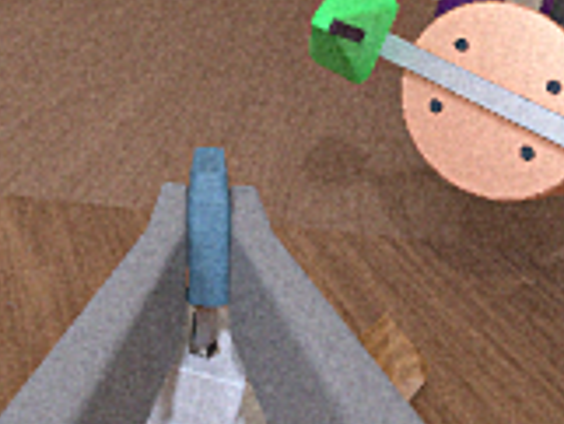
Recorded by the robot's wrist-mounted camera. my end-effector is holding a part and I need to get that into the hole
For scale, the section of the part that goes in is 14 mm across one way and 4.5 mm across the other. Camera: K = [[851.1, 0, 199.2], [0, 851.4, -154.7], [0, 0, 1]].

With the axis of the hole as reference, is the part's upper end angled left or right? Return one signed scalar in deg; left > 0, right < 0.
+14

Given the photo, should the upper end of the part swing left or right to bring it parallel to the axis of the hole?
right

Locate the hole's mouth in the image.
(204, 334)

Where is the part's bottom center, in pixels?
(206, 326)

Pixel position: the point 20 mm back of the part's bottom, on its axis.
(208, 229)

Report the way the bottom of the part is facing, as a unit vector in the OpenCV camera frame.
[-0.02, 1.00, 0.00]

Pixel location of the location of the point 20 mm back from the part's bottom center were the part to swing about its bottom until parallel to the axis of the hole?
(232, 233)

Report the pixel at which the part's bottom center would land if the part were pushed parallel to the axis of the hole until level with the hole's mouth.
(204, 335)
